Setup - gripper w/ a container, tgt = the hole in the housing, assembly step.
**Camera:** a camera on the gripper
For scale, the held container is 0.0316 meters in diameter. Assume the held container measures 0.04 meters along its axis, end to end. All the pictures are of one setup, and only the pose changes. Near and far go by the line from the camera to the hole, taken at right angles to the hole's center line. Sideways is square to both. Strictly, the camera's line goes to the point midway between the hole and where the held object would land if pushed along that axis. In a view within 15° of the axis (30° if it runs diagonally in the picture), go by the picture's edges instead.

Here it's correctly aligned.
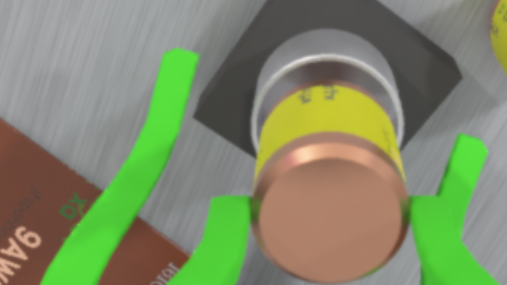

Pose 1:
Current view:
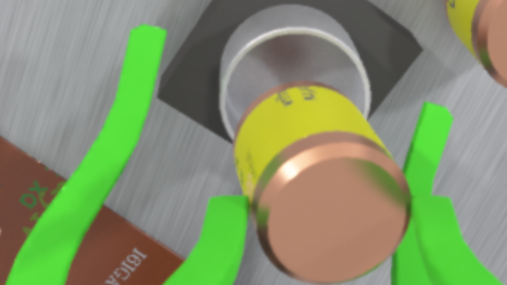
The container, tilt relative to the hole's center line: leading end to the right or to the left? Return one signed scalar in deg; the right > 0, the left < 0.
-7

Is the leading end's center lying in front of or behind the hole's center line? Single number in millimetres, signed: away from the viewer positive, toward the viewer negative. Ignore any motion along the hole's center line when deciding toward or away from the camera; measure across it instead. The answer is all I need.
4.8

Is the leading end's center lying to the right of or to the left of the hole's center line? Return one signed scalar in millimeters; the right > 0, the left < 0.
-1.2
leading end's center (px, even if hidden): [298, 142]
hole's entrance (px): [295, 102]

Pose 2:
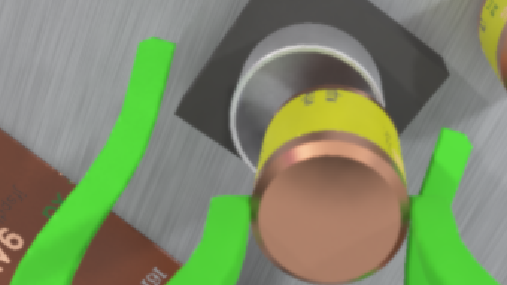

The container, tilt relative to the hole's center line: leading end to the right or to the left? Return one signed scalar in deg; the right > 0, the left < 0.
0

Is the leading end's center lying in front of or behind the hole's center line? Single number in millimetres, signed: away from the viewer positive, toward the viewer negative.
4.4

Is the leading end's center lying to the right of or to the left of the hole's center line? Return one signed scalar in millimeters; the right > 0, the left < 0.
5.9
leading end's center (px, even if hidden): [331, 146]
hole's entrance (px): [307, 123]

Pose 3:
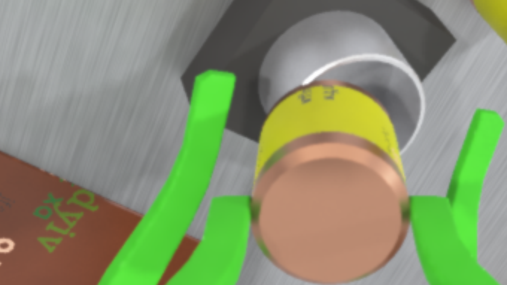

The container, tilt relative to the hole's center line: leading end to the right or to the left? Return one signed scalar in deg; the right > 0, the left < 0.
9

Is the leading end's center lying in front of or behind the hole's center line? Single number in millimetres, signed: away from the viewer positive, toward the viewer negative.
-3.7

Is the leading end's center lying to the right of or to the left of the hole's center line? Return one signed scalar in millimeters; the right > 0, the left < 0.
-7.7
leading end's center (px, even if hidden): [327, 141]
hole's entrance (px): [354, 123]

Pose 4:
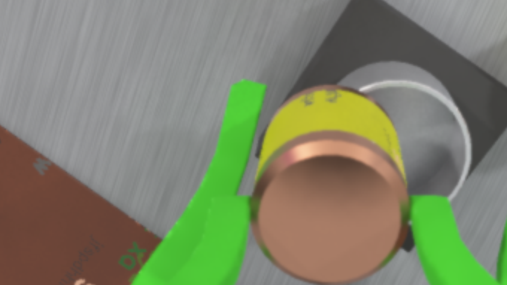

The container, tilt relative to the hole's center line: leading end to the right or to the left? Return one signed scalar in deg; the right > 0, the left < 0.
2

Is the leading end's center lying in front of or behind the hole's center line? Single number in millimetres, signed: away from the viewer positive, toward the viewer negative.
-6.1

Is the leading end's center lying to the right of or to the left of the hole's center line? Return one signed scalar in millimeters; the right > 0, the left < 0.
-14.6
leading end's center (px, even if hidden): [331, 147]
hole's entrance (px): [394, 156]

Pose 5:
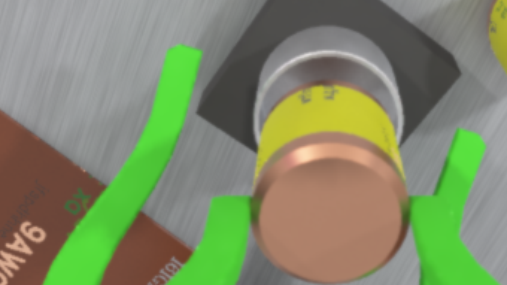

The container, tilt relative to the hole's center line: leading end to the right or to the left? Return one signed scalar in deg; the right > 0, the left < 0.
0

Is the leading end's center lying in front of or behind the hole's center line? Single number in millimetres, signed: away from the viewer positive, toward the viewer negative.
-0.4

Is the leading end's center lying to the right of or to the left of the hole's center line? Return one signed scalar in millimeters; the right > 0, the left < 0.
-0.3
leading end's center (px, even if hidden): [327, 141]
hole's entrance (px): [328, 124]

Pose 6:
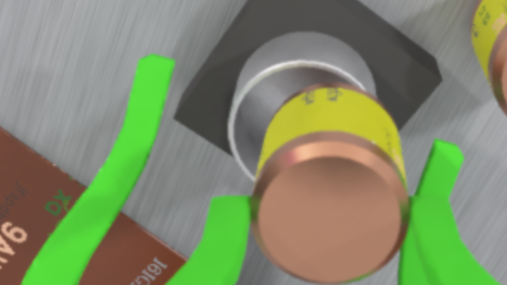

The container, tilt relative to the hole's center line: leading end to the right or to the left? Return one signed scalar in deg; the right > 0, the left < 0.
1

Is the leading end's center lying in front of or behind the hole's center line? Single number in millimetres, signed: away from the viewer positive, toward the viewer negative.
-0.7

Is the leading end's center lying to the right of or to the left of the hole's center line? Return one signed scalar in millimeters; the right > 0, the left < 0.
6.8
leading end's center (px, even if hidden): [332, 144]
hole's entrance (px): [304, 134]

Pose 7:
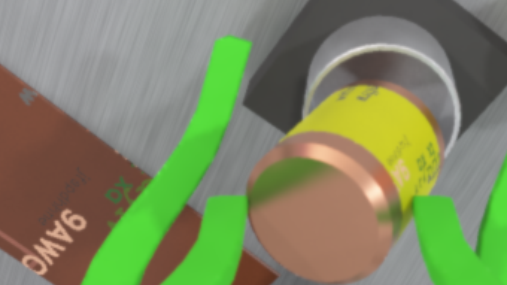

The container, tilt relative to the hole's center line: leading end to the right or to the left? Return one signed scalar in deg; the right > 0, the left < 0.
21

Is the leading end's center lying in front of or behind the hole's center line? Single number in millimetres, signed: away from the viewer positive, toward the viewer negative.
3.0

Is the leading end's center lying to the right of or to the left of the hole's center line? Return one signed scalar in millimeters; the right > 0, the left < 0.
-0.3
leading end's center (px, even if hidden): [380, 141]
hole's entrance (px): [381, 121]
